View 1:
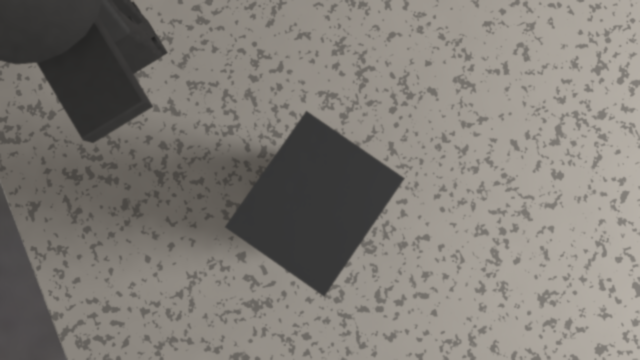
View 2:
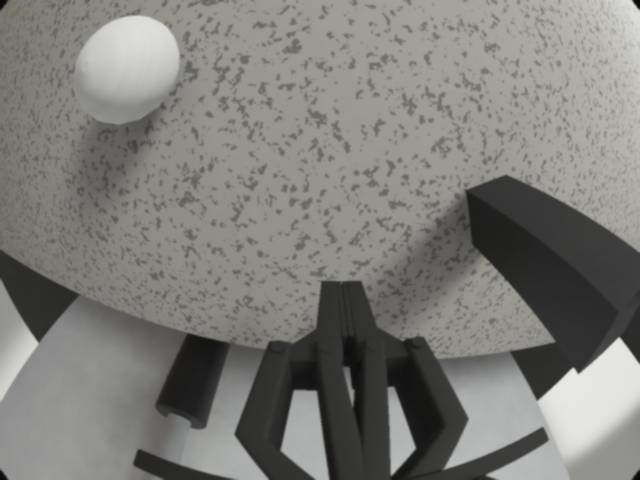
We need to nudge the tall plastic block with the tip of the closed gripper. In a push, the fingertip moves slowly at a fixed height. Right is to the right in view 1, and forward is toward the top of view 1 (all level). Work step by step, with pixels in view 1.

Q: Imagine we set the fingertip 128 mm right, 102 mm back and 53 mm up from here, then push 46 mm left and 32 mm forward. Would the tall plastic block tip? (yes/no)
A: Center of mass: [316, 202]
Path: [467, 306] to [319, 204]
The push is 94 mm up, and the edge of the base is 17 mm past the center of mass.
Tipping takes table friction over about 0.2, and most tables have more.
Answer: yes
